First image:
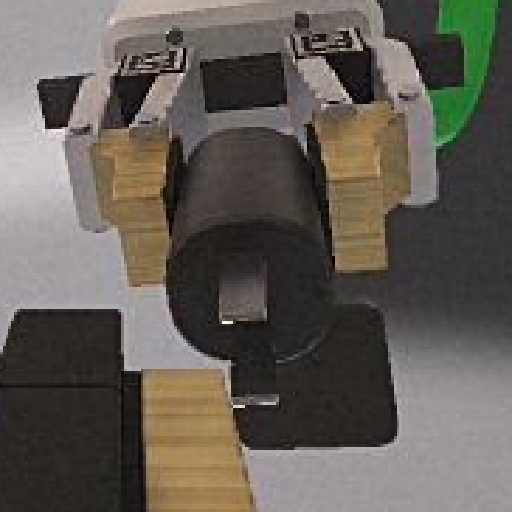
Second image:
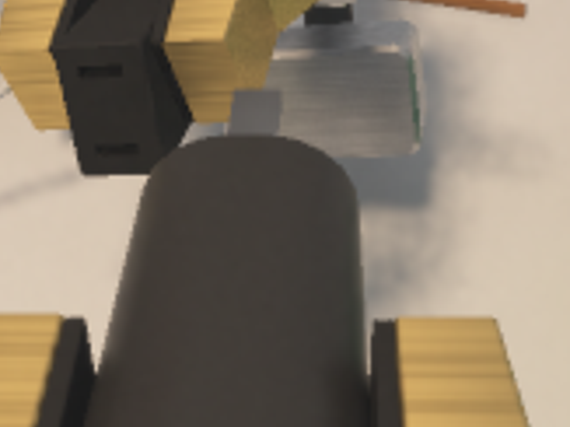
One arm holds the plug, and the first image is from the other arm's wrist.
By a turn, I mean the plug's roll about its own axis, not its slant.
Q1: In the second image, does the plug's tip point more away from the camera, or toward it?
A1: Away

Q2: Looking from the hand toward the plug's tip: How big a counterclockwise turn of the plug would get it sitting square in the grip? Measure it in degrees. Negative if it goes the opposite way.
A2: 0
